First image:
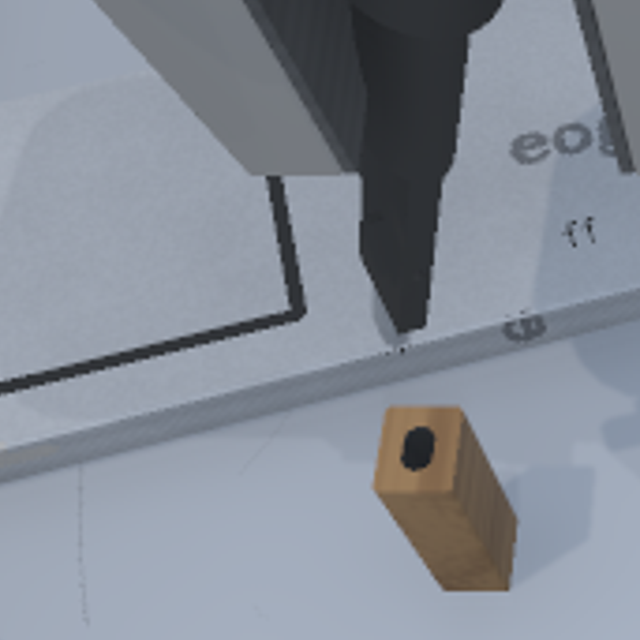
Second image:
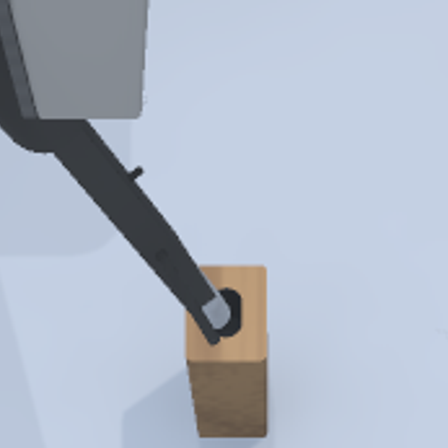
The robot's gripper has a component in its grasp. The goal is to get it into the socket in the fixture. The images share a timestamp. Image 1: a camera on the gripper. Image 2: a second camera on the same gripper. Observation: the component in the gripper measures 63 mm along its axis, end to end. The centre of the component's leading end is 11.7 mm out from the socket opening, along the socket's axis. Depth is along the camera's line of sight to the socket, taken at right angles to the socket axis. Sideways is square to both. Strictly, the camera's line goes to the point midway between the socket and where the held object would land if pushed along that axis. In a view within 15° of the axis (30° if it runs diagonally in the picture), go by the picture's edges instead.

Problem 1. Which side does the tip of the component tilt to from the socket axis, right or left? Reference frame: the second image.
right

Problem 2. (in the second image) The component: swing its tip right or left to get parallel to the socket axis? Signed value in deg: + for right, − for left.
-20.1

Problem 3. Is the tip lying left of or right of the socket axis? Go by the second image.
left

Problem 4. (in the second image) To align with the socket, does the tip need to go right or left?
right
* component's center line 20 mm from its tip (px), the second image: (96, 167)
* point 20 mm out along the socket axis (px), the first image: (338, 313)

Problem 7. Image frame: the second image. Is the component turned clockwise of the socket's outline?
No.

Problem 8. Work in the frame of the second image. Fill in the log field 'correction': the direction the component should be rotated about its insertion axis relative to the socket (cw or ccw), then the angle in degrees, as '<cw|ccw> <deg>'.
cw 30.1

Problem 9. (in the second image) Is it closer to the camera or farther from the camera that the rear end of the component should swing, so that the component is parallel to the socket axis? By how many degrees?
closer, 8.0°

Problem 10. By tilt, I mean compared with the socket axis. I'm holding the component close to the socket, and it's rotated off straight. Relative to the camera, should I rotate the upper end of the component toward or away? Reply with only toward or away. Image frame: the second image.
toward

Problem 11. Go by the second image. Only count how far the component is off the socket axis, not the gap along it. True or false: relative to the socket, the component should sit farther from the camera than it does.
True

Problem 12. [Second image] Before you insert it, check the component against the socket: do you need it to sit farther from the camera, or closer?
Farther
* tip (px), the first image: (390, 326)
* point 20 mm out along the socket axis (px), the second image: (217, 203)
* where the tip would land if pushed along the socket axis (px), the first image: (432, 403)
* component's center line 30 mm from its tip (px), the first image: (405, 99)
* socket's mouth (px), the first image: (418, 448)
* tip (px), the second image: (212, 309)
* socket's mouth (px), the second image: (226, 312)
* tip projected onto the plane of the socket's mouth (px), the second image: (218, 363)

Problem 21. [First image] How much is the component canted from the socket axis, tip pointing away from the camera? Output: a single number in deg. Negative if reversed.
16.2
